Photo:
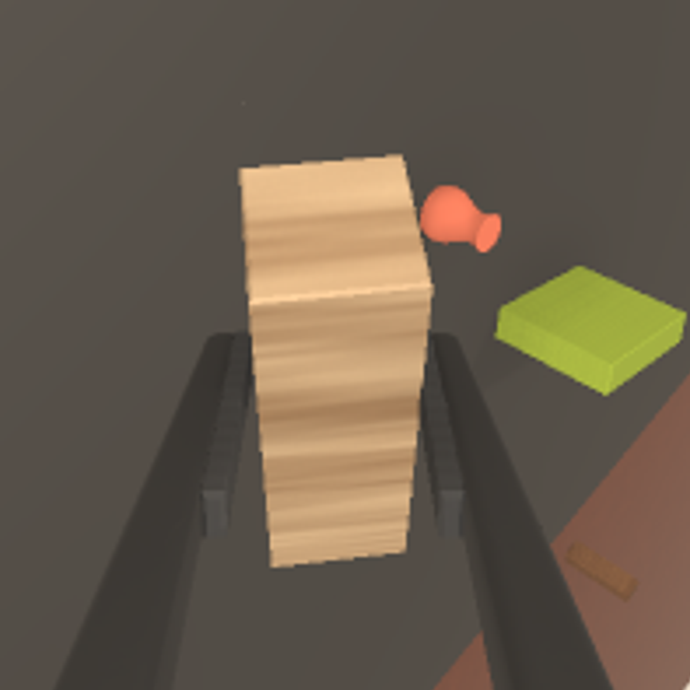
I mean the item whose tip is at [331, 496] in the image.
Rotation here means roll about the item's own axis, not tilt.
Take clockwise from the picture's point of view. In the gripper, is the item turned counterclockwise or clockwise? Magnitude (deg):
counterclockwise, 7°

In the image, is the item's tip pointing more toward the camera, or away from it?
away
